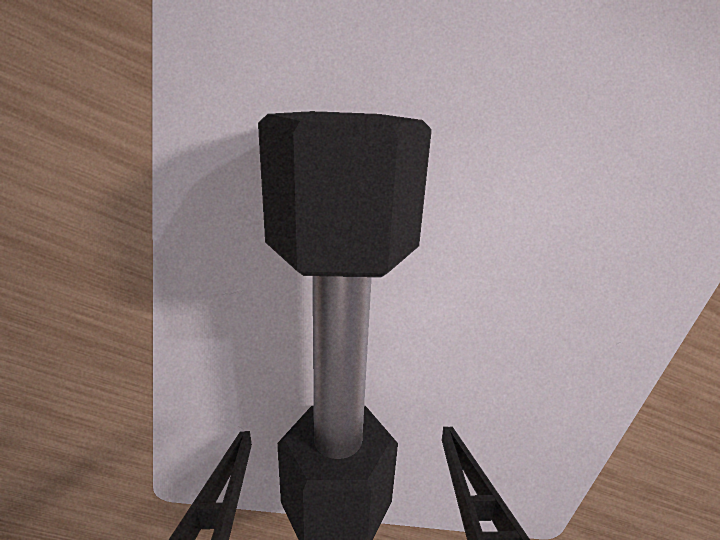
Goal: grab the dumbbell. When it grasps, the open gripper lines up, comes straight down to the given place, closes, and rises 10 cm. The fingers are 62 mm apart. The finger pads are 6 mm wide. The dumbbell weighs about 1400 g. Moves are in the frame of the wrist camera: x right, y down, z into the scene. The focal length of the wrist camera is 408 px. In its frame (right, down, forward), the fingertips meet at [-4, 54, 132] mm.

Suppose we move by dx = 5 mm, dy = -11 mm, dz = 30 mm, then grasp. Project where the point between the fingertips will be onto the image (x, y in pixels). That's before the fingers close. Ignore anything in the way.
[363, 377]

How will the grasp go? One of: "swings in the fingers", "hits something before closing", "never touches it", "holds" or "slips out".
never touches it

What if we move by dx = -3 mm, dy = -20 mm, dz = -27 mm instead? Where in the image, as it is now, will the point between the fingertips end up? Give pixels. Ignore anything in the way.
[333, 399]

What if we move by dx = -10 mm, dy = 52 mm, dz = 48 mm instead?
[327, 508]
